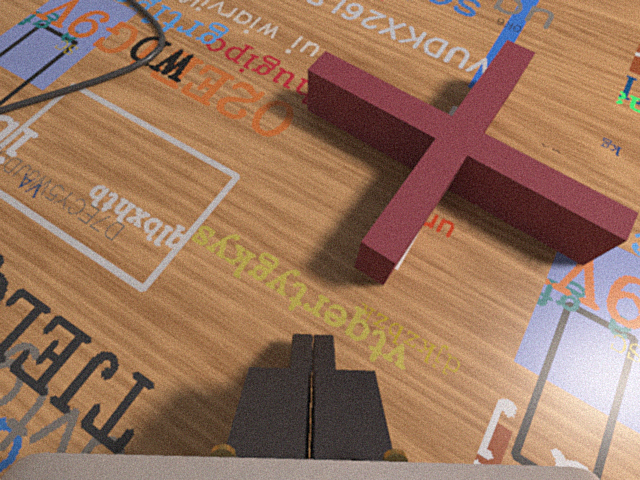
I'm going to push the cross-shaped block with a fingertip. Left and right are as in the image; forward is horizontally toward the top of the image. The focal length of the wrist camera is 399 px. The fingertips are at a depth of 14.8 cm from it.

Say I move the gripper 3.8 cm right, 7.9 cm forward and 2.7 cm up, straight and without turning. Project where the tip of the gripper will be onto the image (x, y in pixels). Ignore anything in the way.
[412, 128]

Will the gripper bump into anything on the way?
Yes.
